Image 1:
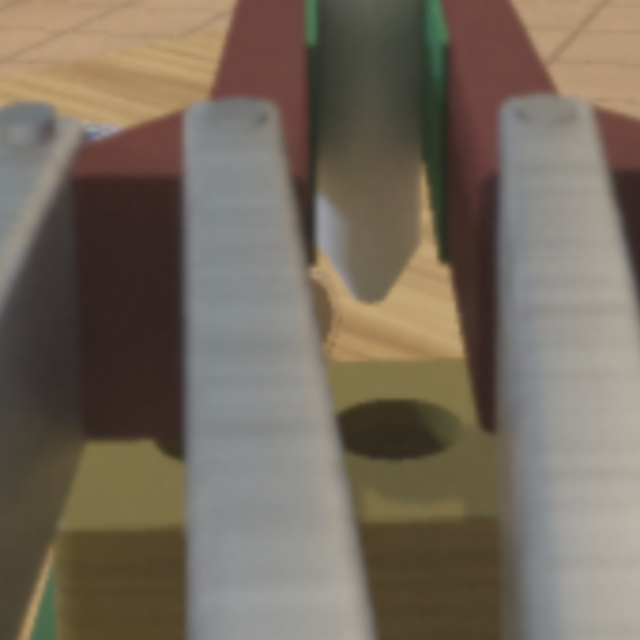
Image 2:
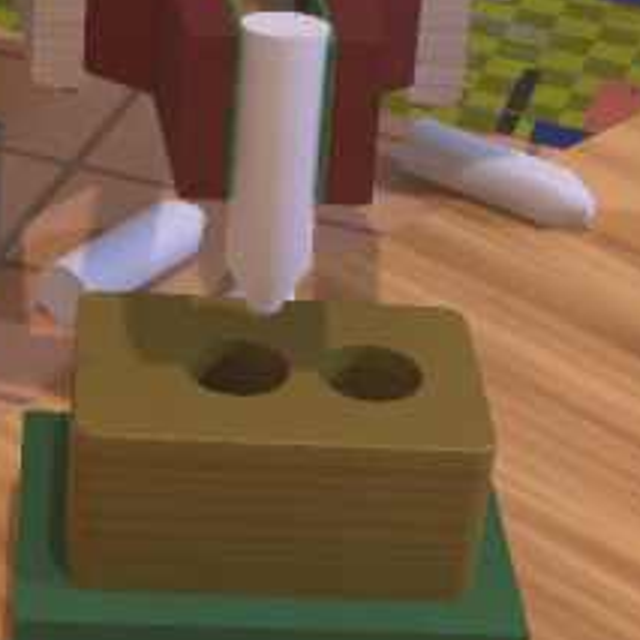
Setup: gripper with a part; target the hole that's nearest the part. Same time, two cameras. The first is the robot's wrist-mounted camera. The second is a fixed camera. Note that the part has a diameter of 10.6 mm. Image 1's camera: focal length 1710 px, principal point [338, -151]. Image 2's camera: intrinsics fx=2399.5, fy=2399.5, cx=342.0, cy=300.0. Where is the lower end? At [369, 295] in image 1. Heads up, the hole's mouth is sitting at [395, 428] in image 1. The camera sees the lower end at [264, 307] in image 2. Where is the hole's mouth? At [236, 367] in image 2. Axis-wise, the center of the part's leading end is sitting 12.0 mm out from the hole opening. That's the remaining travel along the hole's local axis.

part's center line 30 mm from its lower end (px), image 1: [369, 19]
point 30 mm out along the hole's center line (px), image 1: [389, 138]
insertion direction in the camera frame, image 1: [0.02, 0.99, 0.12]
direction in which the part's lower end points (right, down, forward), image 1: [0.01, 0.97, 0.24]
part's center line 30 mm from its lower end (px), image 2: [281, 80]
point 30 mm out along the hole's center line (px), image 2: [257, 161]
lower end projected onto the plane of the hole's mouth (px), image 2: [255, 388]
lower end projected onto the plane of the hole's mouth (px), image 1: [372, 407]

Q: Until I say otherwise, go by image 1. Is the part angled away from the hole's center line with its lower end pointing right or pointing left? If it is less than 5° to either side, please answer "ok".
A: ok

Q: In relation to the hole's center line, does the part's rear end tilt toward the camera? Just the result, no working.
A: yes

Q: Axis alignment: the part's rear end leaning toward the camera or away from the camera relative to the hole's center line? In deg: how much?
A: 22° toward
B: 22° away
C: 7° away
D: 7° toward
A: D

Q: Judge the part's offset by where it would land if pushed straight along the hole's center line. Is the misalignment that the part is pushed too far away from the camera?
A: Yes
